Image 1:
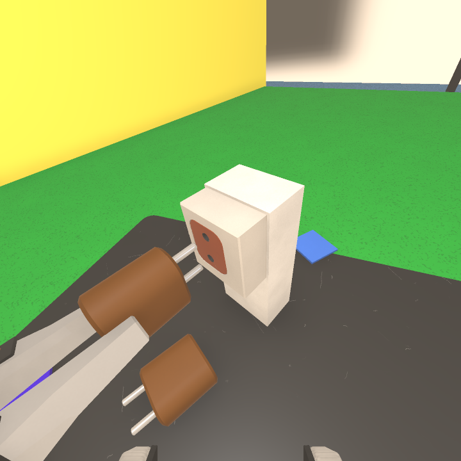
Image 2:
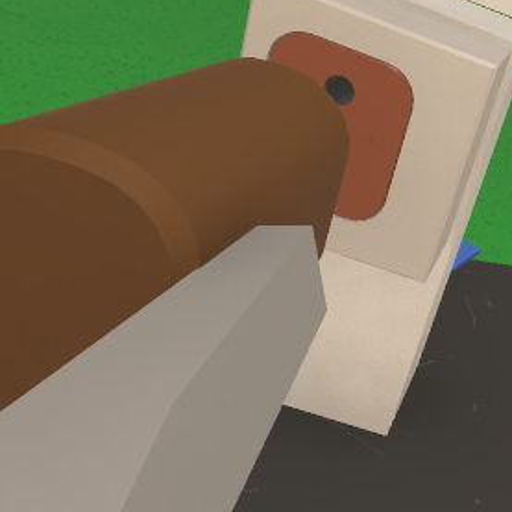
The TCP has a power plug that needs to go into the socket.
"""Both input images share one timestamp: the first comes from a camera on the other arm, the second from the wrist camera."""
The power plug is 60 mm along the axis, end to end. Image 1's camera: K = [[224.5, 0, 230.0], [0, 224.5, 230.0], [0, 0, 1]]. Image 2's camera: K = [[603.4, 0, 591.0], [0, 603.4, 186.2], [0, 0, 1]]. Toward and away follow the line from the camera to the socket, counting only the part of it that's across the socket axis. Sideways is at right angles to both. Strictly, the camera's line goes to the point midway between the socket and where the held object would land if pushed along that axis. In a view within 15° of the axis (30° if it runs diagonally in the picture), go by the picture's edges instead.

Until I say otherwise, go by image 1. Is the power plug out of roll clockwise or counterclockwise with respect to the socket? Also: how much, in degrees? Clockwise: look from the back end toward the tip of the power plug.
0.0°
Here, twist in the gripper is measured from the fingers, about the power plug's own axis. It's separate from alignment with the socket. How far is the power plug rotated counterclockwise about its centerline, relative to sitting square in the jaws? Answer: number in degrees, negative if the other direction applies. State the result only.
-21.1
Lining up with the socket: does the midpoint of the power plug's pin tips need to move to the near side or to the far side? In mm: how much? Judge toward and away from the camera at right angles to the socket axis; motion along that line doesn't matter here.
Near side, 0.3 mm
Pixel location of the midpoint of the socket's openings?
(208, 248)
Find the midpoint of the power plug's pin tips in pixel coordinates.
(198, 256)
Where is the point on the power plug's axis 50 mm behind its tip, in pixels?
(122, 314)
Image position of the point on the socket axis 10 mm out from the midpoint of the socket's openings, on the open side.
(196, 257)
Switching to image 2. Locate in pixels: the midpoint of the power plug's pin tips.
(311, 146)
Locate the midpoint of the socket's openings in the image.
(328, 132)
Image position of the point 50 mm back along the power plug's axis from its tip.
(124, 271)
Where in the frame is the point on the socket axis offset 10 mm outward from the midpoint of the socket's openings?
(307, 146)
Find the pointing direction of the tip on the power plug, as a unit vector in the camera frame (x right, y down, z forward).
[0.01, -0.36, 0.93]
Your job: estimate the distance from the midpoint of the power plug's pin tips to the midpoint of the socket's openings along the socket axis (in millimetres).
8.1 mm
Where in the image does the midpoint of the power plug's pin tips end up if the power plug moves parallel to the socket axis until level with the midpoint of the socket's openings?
(328, 134)
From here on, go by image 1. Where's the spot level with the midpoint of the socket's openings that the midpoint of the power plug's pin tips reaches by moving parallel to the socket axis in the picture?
(208, 248)
